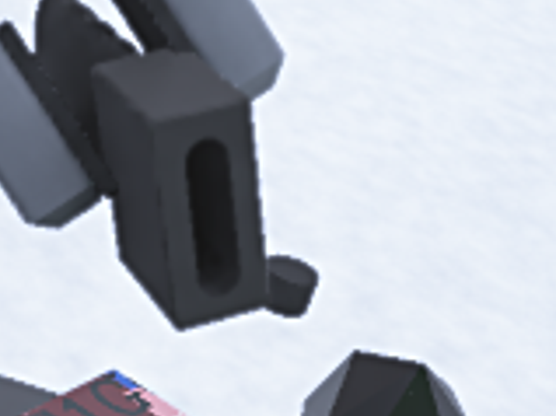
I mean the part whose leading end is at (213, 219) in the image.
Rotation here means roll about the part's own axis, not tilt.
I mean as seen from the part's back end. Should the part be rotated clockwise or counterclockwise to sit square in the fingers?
clockwise
